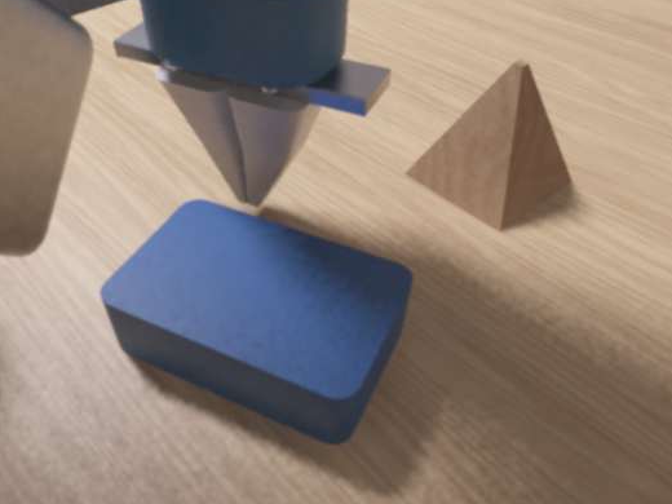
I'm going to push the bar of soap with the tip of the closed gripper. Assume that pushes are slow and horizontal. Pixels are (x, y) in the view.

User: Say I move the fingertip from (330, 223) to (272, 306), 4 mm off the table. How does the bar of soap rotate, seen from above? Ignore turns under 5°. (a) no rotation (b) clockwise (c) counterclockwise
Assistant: a
